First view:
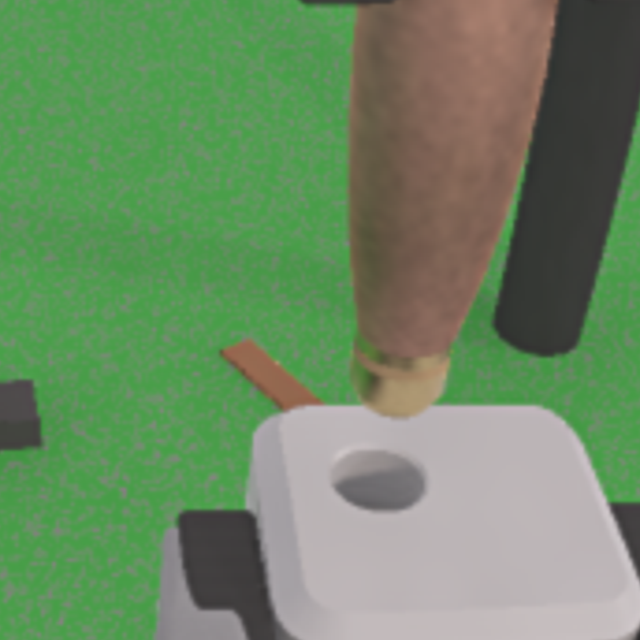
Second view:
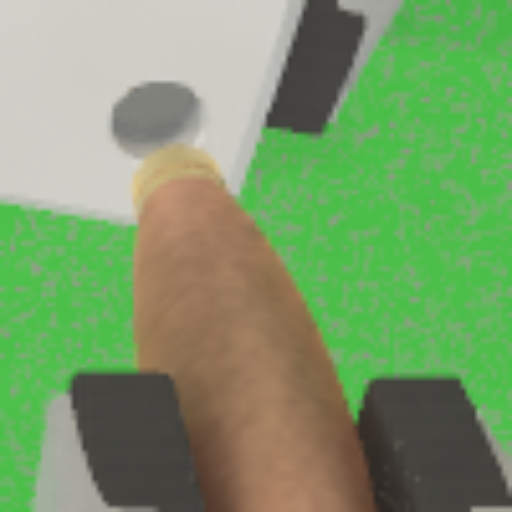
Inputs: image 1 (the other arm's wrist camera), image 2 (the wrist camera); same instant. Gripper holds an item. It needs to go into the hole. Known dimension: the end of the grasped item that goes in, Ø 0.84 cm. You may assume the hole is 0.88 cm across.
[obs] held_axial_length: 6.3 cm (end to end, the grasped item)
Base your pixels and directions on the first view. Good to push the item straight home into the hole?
Yes. It's lined up and straight, so slide it straight in.
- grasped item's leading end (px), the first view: x=393, y=393
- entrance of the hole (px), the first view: x=378, y=476
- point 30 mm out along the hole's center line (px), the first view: x=430, y=190
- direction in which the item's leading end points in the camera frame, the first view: [0.01, 0.84, 0.54]
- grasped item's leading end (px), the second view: x=174, y=176
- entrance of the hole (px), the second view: x=158, y=124
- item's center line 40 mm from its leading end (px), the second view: x=257, y=455
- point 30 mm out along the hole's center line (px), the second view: x=208, y=306
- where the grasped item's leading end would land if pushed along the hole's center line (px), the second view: x=159, y=124
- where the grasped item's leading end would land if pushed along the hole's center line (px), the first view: x=377, y=476
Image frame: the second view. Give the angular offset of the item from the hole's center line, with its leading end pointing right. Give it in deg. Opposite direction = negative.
-1
